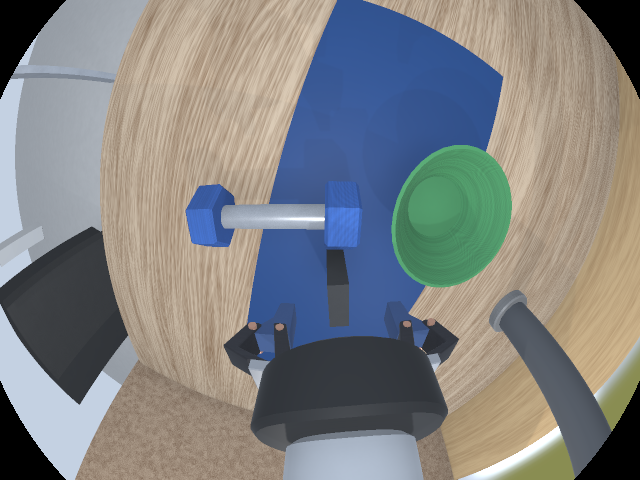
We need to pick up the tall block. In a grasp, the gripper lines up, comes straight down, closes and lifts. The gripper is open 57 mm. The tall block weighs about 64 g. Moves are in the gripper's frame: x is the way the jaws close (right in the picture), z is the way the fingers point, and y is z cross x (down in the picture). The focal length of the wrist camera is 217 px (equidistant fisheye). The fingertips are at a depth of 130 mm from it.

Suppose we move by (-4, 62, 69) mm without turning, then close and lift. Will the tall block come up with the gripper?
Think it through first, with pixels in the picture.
Open fingertips: (303, 311) and (357, 311)
Their height above the table: 55 mm
Way in: clear.
The fingers overlap it by 28 mm from their tips.
Width at the pads: 20 mm
Once gripped, the pads press on it head-on.
Weight: about 64 g
Center of mass: (336, 280), 24 mm horizontally from the middle of where it's gripped
The pads can hold that.
Answer: Yes.

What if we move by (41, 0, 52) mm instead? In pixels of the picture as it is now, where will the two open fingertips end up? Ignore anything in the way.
(352, 269) and (415, 268)

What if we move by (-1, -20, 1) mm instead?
(291, 285) and (388, 284)

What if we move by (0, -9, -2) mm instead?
(294, 304) and (388, 302)

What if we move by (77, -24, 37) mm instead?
(403, 252) and (464, 250)
